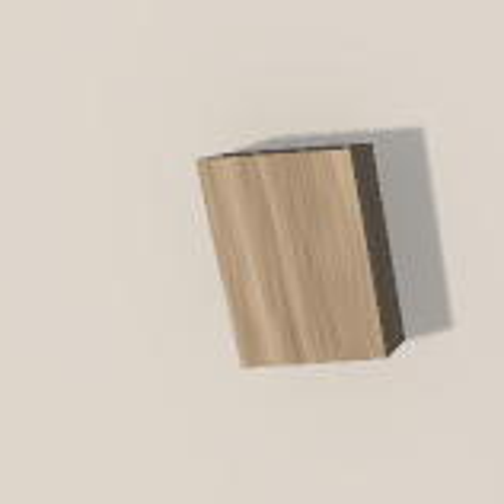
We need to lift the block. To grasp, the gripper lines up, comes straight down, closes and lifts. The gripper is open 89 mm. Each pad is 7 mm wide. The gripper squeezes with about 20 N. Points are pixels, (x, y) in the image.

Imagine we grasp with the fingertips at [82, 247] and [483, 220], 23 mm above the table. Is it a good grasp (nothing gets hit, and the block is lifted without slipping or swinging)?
No
